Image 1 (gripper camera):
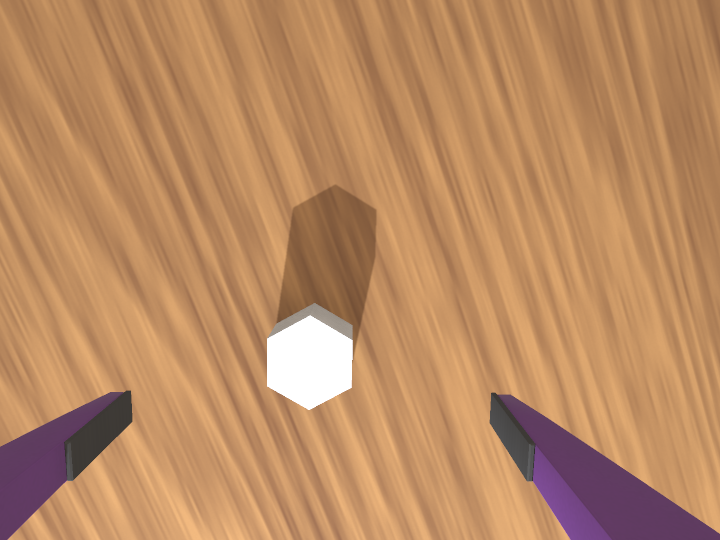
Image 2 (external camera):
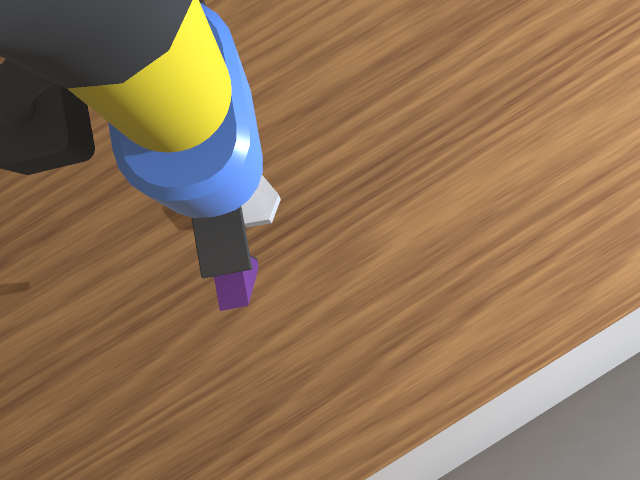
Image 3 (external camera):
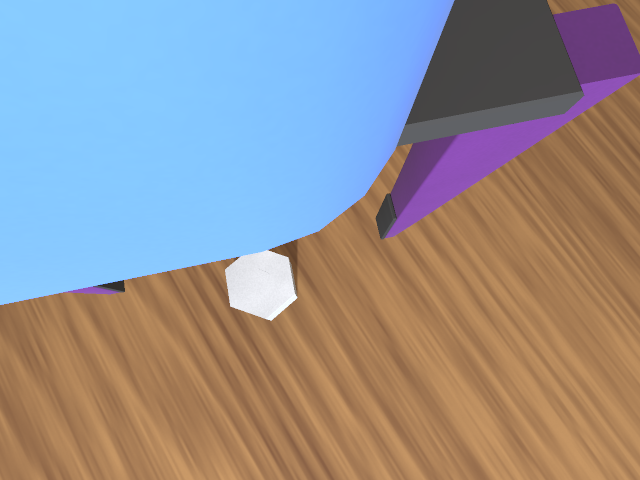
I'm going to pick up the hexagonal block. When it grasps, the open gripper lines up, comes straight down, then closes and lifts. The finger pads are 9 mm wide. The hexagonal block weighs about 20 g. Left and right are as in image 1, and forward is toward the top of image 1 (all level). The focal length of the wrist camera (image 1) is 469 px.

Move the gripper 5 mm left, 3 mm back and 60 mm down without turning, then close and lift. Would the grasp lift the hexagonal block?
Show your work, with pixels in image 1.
Open fingertips: (186, 351) and (434, 353)
Their height above the table: 11 mm
Way in: clear.
The fingers overlap it by 12 mm from their tips.
Width at the pads: 32 mm
Once gripped, the pads press on it head-on.
Weight: about 20 g
Center of mass: (312, 353), 1 mm horizontally from the middle of where it's gripped
The pads can hold that.
Answer: Yes

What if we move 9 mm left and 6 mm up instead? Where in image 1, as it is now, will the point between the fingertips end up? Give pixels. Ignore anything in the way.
(279, 415)

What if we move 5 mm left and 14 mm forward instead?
(294, 360)

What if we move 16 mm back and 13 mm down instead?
(316, 437)

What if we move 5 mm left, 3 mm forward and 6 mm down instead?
(297, 388)

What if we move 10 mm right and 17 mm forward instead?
(348, 350)

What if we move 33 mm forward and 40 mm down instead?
(320, 272)

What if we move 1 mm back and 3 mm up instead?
(311, 414)
